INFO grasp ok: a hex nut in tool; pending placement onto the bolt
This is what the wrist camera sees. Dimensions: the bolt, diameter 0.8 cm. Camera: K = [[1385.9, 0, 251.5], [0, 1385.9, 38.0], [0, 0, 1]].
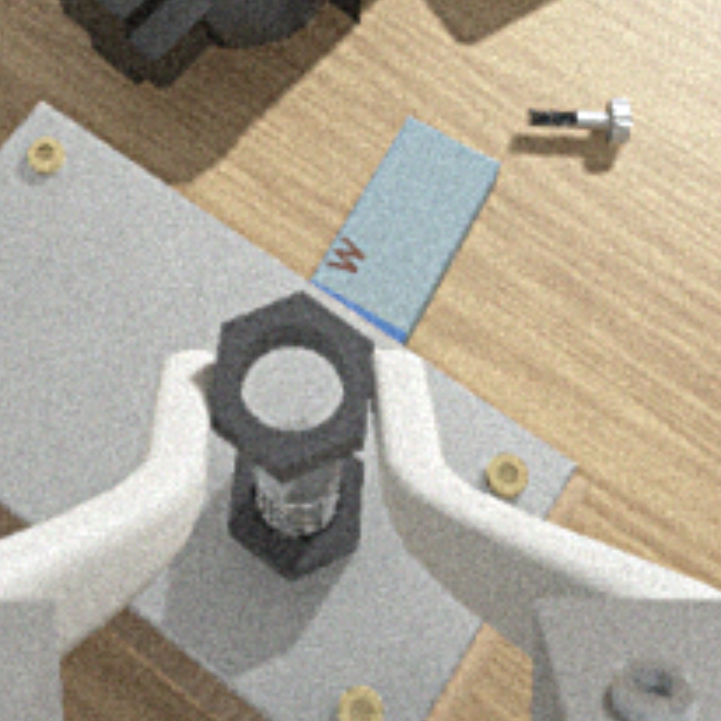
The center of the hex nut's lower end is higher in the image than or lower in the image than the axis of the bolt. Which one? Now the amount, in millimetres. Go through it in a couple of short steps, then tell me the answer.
Leading end at (292, 397), bolt at (296, 462)
Gap along the axis ≈ 7.3 mm
Pushed straight on, it lands at (292, 418)
Its miss has a component of 44.5 px up in the image
Scale that way ≈ 11.32 px/mm
Offset = 44.5 / 11.32 = 3.9 mm
So: higher, 3.9 mm
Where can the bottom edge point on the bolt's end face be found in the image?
(297, 507)
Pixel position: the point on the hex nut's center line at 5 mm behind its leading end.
(292, 382)
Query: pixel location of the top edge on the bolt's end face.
(296, 419)
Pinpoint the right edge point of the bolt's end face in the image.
(339, 462)
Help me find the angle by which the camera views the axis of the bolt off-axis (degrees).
12 degrees
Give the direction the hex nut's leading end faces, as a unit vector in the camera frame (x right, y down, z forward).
[0.03, 0.48, 0.88]
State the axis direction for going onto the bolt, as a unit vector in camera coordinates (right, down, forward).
[0.03, 0.48, 0.88]
